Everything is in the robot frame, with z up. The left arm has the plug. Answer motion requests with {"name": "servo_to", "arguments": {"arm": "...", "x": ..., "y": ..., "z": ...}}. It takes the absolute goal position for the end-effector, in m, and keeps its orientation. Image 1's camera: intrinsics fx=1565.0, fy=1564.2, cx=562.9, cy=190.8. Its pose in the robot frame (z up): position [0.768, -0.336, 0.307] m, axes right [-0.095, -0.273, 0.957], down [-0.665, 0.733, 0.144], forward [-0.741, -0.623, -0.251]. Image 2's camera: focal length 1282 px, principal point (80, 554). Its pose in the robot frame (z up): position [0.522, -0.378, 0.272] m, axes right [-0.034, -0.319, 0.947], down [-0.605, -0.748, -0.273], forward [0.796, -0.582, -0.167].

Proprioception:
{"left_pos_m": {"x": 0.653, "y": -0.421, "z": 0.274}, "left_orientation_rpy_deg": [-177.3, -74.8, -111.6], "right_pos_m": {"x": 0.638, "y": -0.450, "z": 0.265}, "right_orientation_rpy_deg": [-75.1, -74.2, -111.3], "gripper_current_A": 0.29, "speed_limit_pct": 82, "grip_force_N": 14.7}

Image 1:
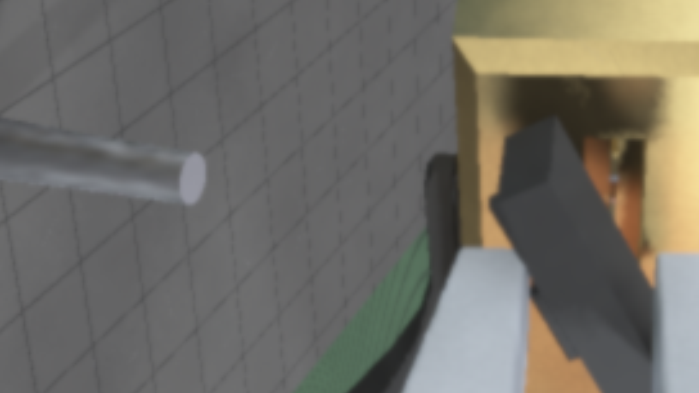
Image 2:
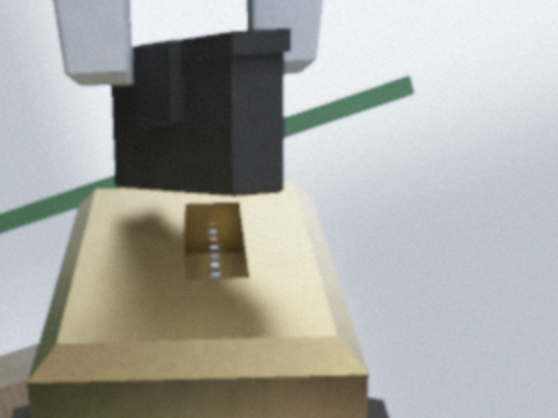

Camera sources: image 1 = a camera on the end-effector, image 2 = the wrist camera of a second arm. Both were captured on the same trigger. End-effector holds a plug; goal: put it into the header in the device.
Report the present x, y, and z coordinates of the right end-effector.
{"x": 0.638, "y": -0.450, "z": 0.265}

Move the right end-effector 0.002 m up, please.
{"name": "servo_to", "arguments": {"arm": "right", "x": 0.638, "y": -0.450, "z": 0.267}}

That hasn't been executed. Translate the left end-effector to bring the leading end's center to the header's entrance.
{"name": "servo_to", "arguments": {"arm": "left", "x": 0.648, "y": -0.424, "z": 0.275}}

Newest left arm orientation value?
[-177.3, -74.8, -111.6]
